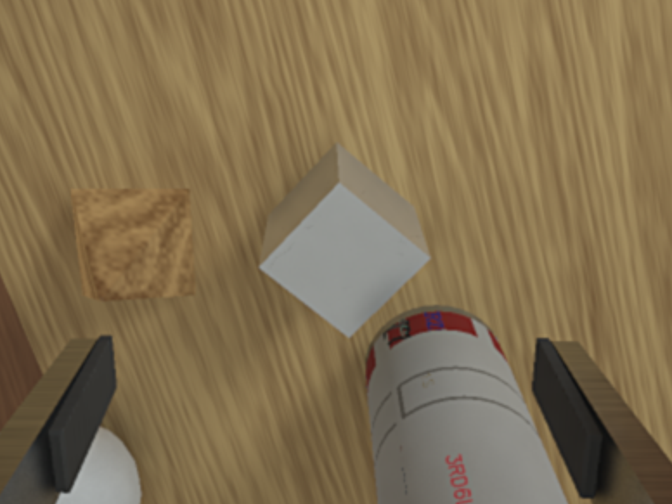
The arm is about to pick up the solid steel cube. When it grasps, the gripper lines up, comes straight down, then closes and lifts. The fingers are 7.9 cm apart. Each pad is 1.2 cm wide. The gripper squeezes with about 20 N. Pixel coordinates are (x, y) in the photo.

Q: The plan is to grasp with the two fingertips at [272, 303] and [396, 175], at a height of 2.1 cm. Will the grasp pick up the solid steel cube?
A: Yes.
